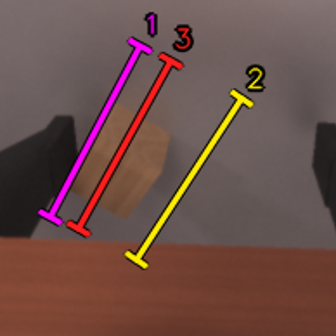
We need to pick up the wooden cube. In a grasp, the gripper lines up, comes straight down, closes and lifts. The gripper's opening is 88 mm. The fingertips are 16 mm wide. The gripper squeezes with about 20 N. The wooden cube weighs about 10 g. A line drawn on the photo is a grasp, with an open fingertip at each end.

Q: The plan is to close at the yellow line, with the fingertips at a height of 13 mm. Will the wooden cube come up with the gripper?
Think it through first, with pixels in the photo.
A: Open fingertips: (136, 259) and (241, 98)
Way in: clear.
Between the pads: nothing. They close 5 mm to the side of it.
Answer: No
